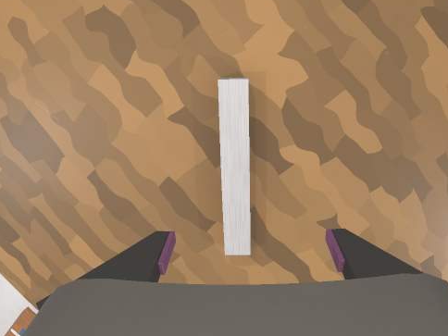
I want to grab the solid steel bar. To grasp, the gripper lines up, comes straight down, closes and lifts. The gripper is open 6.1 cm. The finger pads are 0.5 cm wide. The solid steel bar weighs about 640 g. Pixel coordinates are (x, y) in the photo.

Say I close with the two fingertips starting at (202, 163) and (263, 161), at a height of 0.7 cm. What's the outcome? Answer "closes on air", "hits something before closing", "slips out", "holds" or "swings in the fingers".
holds
